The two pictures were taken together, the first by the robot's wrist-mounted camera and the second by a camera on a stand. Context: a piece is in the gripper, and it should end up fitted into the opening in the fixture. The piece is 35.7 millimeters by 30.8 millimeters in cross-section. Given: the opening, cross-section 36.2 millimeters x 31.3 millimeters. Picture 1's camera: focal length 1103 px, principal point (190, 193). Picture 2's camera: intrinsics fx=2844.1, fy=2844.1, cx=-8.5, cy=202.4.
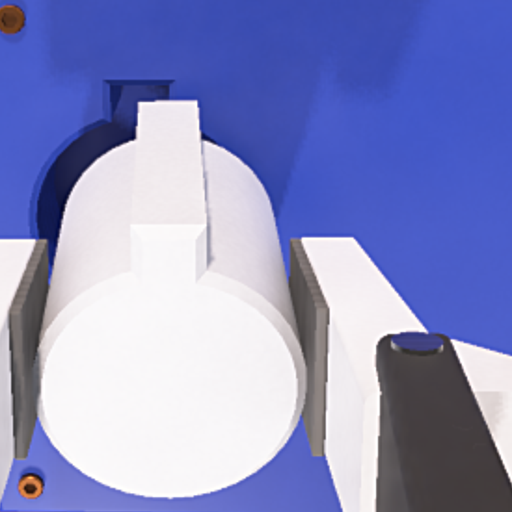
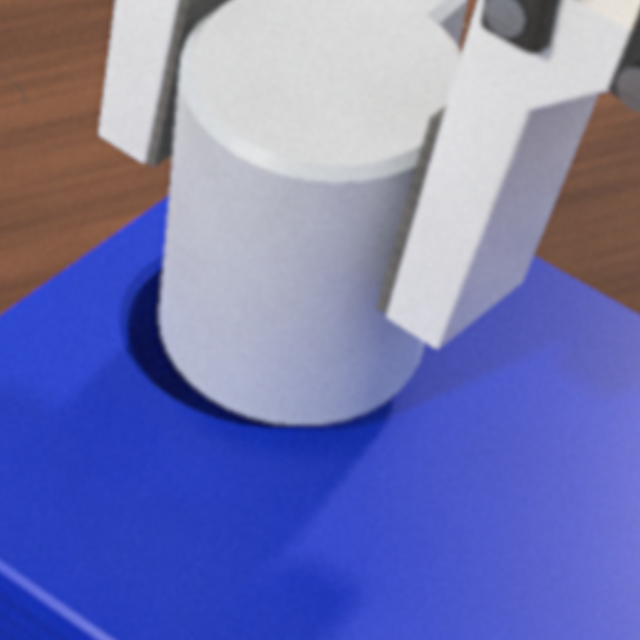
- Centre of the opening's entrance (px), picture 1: (140, 222)
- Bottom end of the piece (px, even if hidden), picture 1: (168, 230)
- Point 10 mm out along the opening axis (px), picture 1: (136, 244)
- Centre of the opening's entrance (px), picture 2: (259, 328)
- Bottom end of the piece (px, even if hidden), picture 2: (291, 328)
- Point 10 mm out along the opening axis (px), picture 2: (270, 265)
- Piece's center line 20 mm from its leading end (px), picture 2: (307, 210)
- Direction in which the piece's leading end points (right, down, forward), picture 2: [-0.01, 0.69, 0.73]
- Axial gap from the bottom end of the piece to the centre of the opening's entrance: 3.1 mm
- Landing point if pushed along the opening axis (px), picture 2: (287, 347)
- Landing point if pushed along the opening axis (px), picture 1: (169, 223)
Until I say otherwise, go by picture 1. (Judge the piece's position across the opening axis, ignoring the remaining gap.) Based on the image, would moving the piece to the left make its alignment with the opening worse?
No
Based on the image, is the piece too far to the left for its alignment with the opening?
No
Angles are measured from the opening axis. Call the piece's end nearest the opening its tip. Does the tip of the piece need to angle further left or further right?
Further right
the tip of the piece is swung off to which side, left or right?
left
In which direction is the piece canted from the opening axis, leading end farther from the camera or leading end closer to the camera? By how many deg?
7 deg closer
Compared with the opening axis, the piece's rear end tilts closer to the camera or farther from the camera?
Farther
